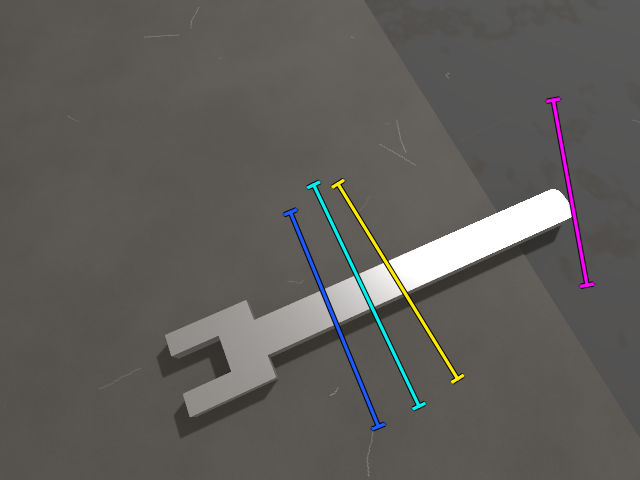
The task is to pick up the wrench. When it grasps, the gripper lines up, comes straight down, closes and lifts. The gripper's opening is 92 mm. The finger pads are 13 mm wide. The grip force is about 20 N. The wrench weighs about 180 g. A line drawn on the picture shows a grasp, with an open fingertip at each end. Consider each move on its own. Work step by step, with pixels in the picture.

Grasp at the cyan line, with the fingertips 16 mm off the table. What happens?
Open fingertips: (313, 184) and (419, 406)
Way in: clear.
Between the pads: nothing. They close 8 mm short of it.
Answer: The fingers miss it, and close on air.

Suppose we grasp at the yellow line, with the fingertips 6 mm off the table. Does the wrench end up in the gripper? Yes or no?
Open fingertips: (337, 183) and (457, 378)
Way in: clear.
The fingers overlap it by 3 mm from their tips.
Width at the pads: 14 mm
Once gripped, the pads press on it head-on.
Weight: about 180 g
Center of mass: (366, 292), 13 mm horizontally from the middle of where it's gripped
The pads can hold that.
Answer: Yes

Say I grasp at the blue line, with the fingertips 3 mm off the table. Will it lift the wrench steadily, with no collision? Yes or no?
Open fingertips: (290, 212) and (378, 426)
Way in: clear.
The fingers overlap it by 6 mm from their tips.
Width at the pads: 14 mm
Once gripped, the pads press on it head-on.
Weight: about 180 g
Center of mass: (366, 292), 16 mm horizontally from the middle of where it's gripped
The pads can hold that.
Answer: Yes
